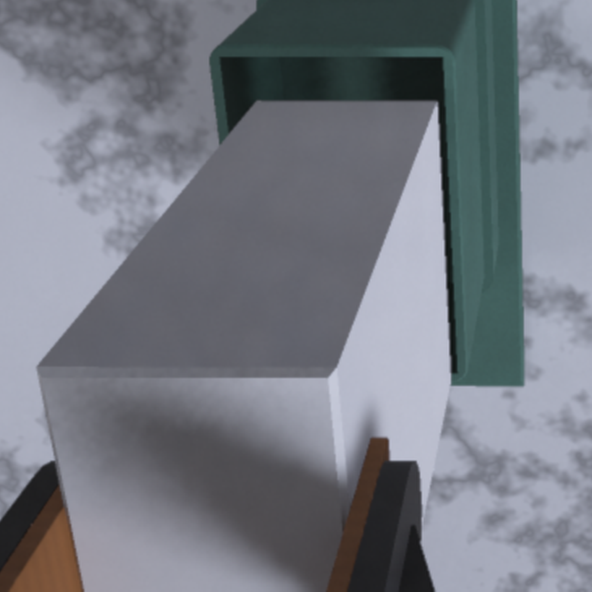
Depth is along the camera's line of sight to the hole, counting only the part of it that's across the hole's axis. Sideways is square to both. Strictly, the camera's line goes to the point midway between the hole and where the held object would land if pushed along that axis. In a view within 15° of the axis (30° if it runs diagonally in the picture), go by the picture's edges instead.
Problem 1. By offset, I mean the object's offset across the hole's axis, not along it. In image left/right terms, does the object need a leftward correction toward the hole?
Yes

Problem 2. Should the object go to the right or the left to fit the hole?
It should go to the left.

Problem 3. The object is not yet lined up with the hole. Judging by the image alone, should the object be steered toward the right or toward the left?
Toward the left
